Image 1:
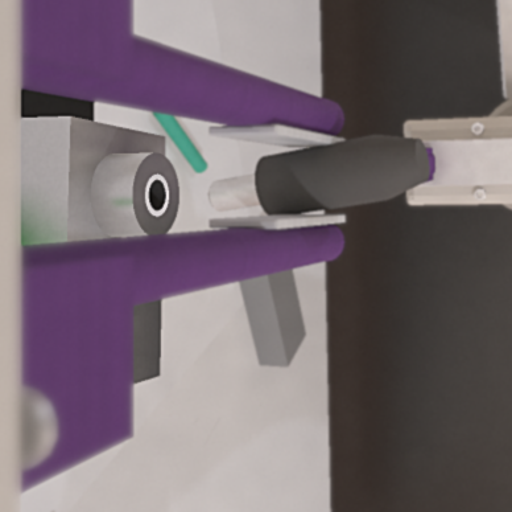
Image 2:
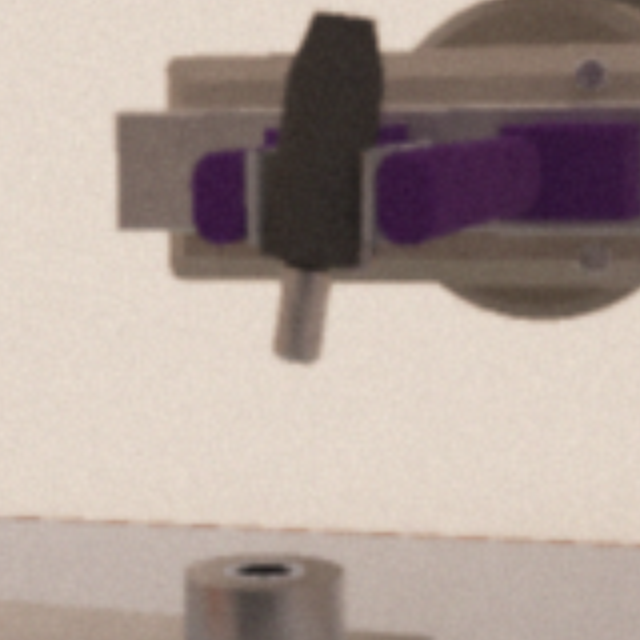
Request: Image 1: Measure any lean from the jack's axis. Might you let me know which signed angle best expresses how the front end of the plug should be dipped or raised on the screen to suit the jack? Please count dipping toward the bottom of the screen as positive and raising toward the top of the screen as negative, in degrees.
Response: -9°
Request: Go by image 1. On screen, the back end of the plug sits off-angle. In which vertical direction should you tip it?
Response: Down
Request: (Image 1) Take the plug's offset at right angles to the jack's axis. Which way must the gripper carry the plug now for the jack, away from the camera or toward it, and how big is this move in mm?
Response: Away from the camera, 14 mm.
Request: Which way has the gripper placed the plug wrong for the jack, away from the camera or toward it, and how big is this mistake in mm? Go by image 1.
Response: Toward the camera, 14 mm.
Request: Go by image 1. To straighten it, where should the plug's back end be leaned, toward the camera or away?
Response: It should be leaned away from the camera.
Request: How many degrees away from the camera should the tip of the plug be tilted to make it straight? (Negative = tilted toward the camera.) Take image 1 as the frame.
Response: -3°
